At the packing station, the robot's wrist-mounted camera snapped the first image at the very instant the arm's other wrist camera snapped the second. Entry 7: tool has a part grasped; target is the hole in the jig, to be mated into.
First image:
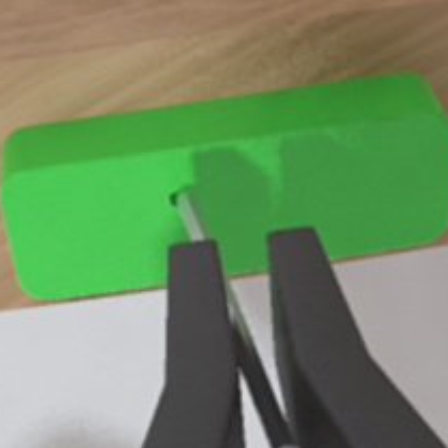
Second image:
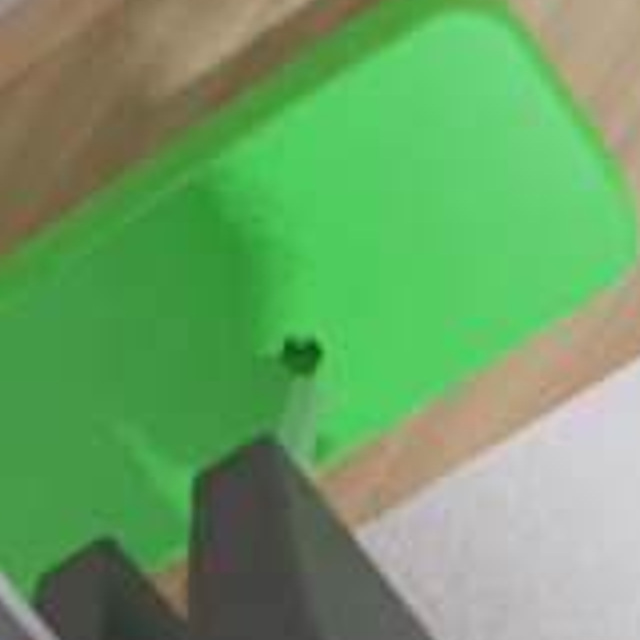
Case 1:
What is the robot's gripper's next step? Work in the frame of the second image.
Tilt the part's rear end 5.7° to the right and 3.3° nearer to the camera, pivoting on its tip. Shift the part 0.5 mm to the left and 1.9 mm nearer to the camera. Then slide it straight in.
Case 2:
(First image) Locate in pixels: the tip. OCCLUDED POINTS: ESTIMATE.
[185, 199]
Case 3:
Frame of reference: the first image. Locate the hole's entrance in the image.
[179, 198]
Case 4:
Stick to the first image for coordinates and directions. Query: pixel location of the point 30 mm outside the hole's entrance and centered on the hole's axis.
[202, 322]
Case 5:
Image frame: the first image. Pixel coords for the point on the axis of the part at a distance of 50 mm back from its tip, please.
[275, 427]
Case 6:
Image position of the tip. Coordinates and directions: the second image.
[306, 392]
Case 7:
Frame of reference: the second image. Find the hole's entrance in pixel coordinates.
[301, 354]
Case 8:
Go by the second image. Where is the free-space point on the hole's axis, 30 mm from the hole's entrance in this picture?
[294, 529]
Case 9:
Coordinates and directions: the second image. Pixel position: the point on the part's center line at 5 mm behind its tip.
[299, 422]
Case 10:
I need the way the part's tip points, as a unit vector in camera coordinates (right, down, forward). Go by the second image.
[0.14, -0.51, 0.85]
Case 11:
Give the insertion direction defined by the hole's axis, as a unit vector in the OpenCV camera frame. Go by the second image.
[0.04, -0.46, 0.89]
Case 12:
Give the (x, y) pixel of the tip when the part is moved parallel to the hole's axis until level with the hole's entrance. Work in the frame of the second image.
[307, 377]
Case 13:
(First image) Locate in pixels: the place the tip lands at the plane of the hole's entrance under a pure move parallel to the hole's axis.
[183, 188]
